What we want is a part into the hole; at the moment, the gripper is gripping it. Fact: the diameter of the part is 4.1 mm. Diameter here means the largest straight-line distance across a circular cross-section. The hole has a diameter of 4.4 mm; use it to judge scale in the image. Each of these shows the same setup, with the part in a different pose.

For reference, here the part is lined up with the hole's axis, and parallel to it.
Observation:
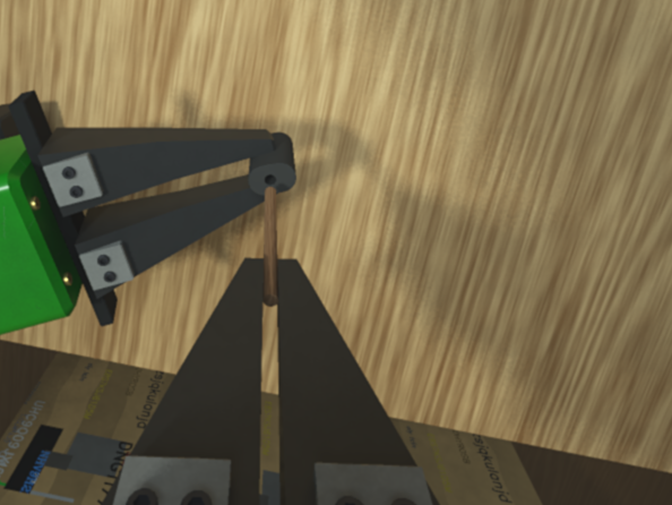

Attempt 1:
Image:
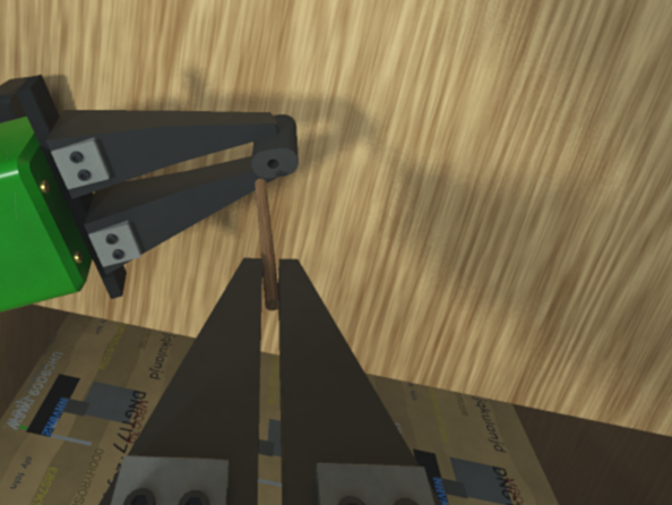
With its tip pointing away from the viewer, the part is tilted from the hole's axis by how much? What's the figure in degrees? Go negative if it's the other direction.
0
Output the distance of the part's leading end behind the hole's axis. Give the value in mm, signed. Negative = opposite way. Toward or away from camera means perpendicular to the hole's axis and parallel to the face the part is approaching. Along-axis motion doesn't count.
-0.9
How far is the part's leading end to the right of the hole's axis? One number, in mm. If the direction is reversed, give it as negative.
-4.4
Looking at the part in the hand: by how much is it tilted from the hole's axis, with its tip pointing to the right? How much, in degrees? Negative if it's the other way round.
-5

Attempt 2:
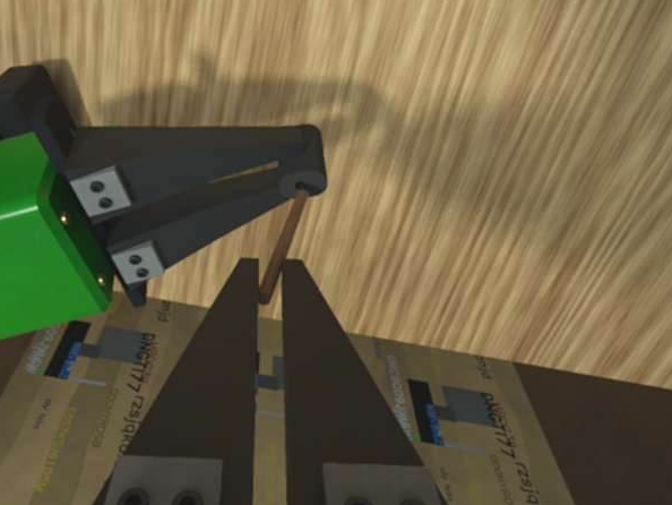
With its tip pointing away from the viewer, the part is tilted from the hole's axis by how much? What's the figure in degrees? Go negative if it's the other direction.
15
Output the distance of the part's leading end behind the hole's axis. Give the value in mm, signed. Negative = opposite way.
-1.5
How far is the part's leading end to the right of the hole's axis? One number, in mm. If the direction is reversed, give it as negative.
0.3
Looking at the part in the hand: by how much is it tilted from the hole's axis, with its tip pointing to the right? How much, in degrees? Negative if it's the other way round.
12

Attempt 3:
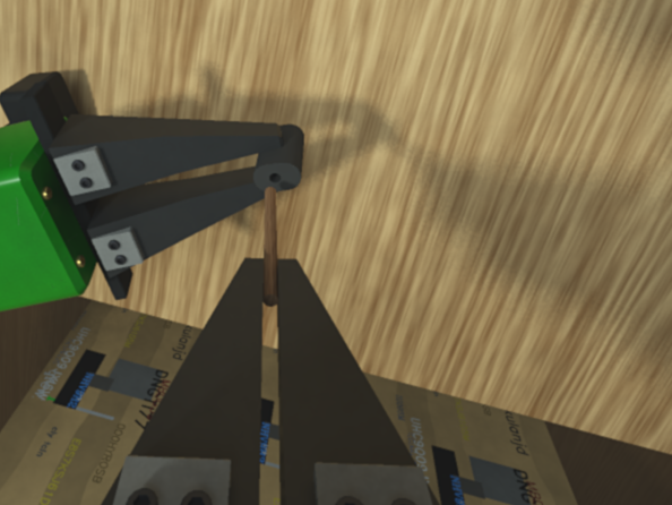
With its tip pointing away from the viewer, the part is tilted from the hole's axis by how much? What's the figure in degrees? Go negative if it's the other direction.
8
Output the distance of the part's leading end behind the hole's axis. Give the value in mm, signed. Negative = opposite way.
-0.4
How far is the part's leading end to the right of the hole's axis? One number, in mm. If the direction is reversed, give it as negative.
-0.9
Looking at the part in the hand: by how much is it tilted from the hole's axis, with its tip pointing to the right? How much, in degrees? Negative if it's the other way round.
-5

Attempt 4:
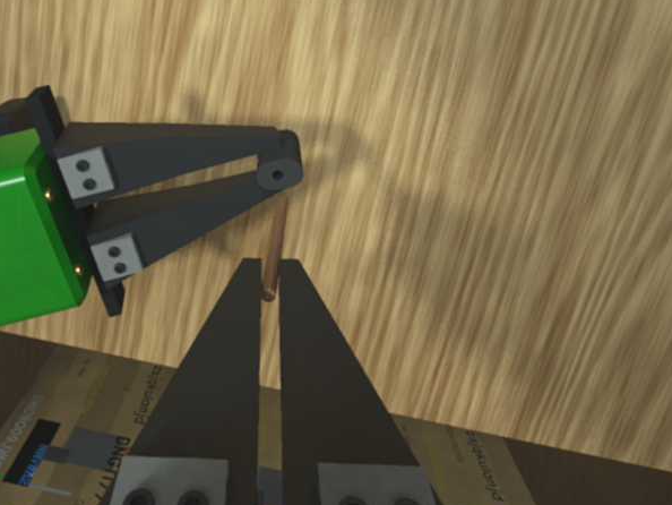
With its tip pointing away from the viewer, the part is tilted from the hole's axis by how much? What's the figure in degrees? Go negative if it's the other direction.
5
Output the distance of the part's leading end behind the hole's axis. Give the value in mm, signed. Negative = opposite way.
2.9
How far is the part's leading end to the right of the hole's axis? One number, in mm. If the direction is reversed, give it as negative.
1.5
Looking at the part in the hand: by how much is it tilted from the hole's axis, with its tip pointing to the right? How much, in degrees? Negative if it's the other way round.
5

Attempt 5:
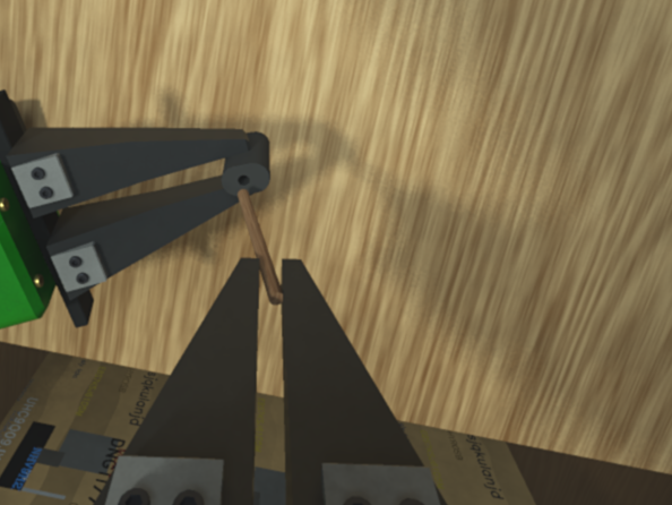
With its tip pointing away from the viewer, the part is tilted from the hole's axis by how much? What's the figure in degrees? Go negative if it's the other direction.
2
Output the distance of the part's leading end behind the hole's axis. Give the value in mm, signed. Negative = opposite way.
1.6
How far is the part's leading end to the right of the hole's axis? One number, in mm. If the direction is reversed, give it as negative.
0.2
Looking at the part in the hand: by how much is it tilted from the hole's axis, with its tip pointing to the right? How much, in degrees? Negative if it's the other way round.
-11

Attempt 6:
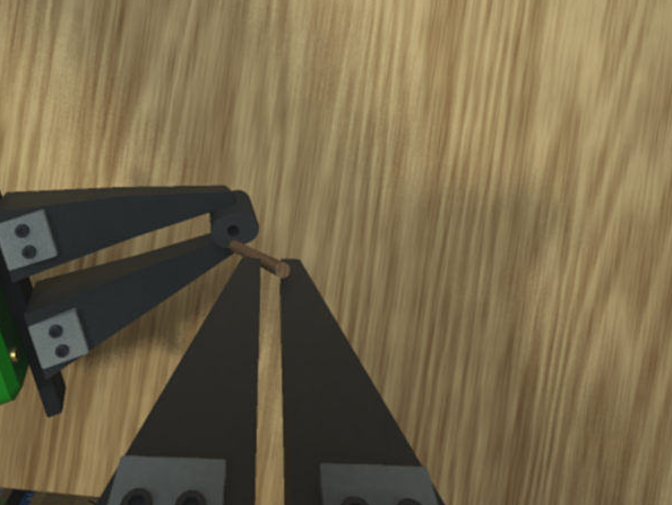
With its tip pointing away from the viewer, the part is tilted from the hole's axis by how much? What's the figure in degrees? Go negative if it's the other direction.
14
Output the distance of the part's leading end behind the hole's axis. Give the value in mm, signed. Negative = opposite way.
4.1
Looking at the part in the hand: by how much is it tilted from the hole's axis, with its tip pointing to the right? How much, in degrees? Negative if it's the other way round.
-11

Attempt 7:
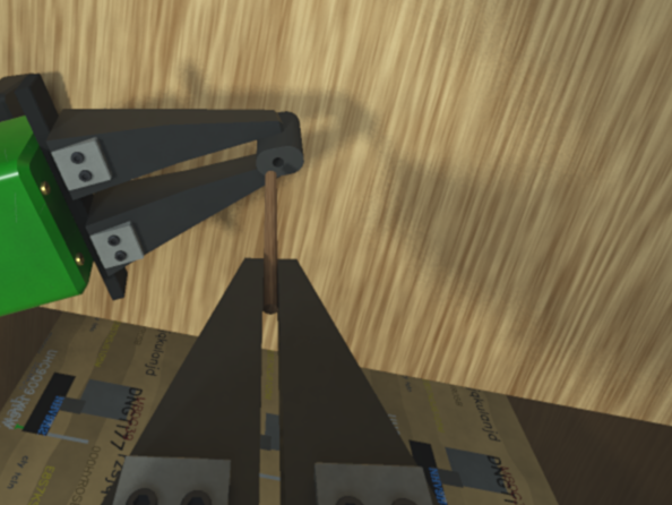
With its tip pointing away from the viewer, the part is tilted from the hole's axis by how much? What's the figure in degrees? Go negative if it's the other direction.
-4
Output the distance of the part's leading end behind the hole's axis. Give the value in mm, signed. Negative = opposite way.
-2.7
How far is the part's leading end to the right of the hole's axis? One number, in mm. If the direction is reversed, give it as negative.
-2.8
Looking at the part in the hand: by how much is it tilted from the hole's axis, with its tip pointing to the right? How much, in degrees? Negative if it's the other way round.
0
